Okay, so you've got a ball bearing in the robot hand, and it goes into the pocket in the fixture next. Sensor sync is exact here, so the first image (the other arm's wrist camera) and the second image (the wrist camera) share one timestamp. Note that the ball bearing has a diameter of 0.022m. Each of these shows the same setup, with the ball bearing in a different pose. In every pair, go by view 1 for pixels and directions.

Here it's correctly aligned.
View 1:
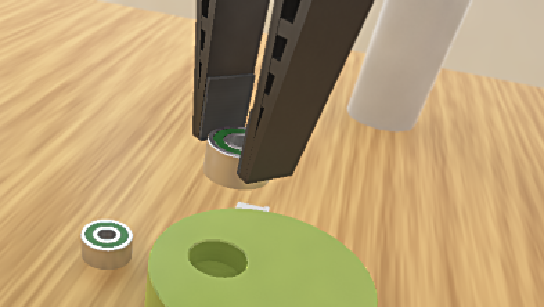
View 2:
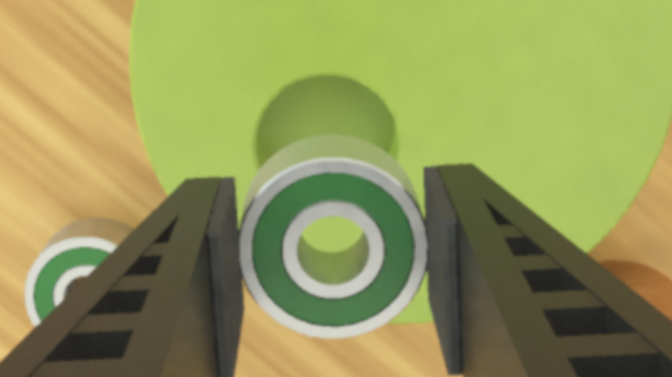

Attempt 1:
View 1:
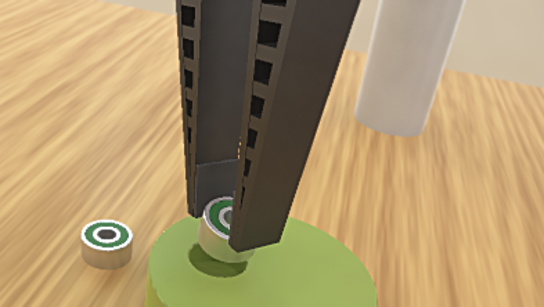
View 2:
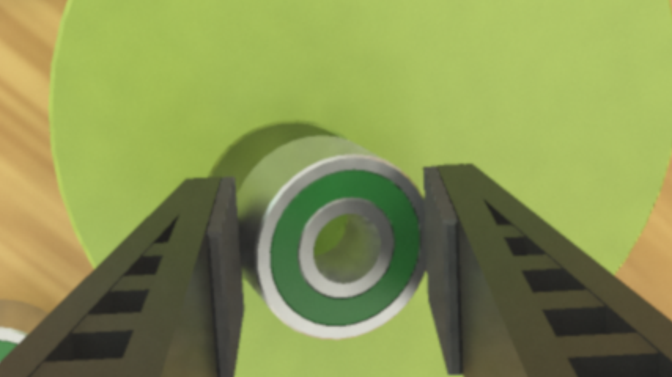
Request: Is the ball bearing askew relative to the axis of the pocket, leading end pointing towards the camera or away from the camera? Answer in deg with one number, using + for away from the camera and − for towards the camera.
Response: 8
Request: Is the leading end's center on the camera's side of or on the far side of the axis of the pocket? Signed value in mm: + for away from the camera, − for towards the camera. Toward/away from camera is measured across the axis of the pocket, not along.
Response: -1
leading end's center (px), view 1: (226, 239)
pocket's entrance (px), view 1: (218, 257)

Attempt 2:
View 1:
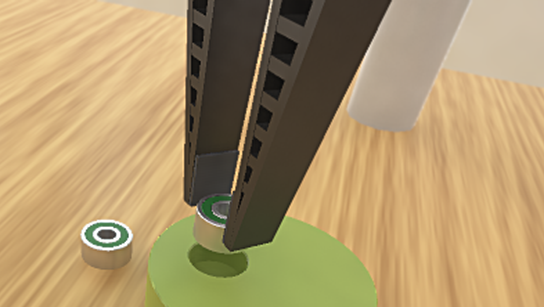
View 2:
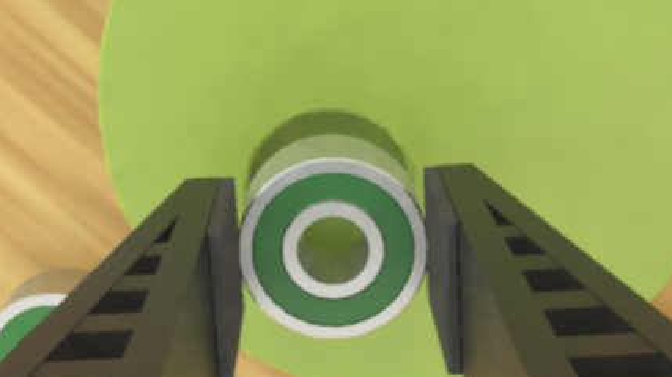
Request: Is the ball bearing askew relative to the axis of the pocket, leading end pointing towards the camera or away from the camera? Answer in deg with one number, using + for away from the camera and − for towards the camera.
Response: 0
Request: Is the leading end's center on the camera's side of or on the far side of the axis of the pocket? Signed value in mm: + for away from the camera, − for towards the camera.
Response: 0
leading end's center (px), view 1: (222, 234)
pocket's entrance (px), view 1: (218, 257)

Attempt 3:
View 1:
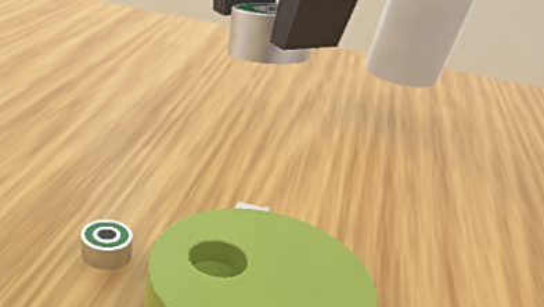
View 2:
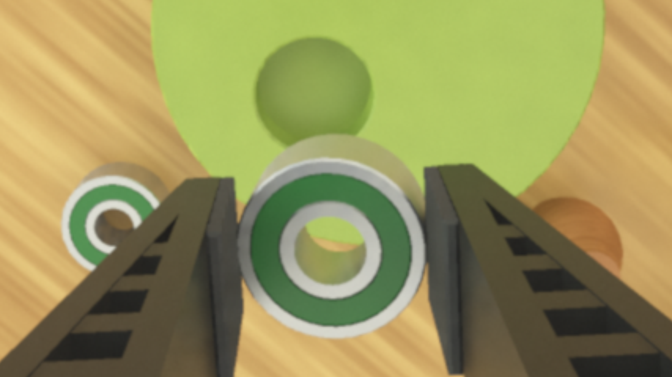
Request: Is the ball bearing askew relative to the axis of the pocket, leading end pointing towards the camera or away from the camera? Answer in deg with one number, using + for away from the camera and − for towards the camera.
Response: -5
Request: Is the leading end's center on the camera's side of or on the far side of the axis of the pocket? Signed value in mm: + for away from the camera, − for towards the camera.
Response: -2
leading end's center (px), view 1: (268, 54)
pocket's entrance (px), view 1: (218, 257)
